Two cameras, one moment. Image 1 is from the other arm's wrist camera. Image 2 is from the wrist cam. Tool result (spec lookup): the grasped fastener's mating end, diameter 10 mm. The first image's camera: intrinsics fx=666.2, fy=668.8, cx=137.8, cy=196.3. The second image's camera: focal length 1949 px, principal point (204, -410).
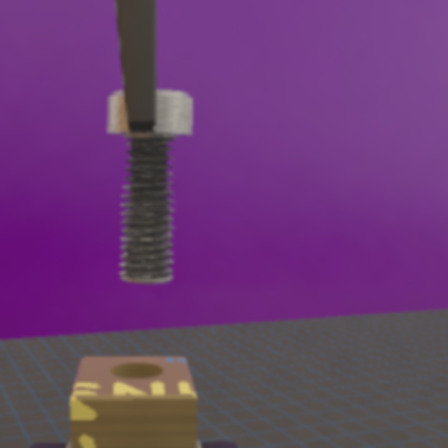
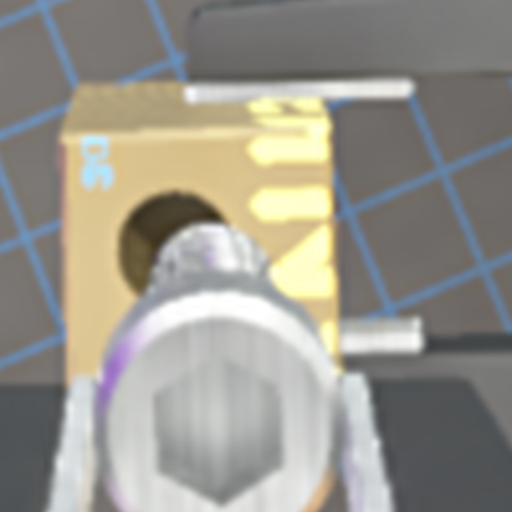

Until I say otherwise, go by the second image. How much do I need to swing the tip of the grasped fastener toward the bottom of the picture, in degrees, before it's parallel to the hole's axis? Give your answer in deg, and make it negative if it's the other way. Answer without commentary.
-1.5
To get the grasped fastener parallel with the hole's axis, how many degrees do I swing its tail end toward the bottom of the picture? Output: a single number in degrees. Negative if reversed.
1.5
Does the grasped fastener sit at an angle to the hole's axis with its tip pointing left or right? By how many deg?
Left, 0.5°
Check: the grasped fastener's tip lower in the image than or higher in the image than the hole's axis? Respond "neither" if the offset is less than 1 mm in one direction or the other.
Higher
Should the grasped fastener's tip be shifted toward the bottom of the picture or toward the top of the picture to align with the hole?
Down
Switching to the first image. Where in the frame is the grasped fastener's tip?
(146, 278)
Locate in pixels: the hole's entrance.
(137, 370)
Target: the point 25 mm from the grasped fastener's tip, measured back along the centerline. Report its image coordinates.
(149, 142)
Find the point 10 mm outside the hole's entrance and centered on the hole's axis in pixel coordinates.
(136, 318)
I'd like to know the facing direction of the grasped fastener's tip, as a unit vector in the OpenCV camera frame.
[-0.02, 1.00, 0.06]
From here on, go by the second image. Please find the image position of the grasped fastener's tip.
(212, 287)
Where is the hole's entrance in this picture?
(175, 250)
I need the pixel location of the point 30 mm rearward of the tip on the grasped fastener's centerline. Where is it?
(218, 409)
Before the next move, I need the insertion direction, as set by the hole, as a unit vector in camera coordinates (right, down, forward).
[0.00, 0.07, 1.00]
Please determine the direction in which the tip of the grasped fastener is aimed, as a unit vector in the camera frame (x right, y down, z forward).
[-0.01, 0.10, 0.99]
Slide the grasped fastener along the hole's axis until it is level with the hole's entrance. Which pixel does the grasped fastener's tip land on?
(211, 228)
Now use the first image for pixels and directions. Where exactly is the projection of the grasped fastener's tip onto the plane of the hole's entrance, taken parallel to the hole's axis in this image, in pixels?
(146, 375)
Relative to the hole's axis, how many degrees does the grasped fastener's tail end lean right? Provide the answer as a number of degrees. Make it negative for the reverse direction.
1.5
